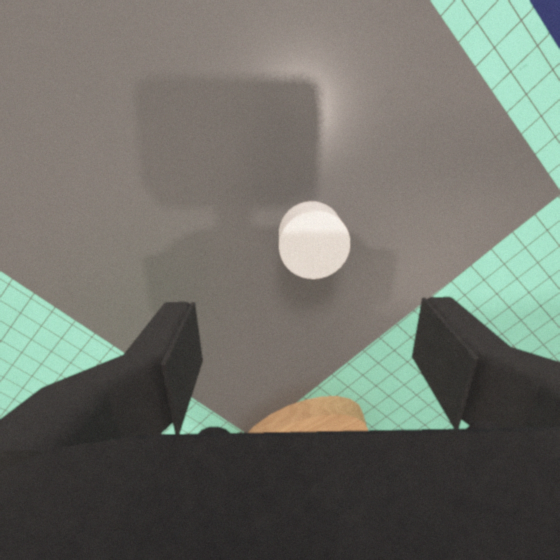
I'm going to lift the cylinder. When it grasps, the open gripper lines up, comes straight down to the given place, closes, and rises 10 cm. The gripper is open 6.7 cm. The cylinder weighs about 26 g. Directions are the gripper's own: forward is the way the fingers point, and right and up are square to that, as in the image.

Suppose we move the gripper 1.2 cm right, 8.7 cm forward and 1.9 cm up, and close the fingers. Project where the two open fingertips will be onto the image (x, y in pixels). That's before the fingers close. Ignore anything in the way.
[254, 209] and [382, 207]

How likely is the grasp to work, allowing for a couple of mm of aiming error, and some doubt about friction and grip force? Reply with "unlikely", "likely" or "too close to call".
too close to call

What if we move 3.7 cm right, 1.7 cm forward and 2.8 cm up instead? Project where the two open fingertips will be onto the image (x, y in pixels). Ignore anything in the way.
[315, 225] and [525, 222]

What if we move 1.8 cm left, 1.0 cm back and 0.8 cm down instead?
[134, 376] and [364, 371]
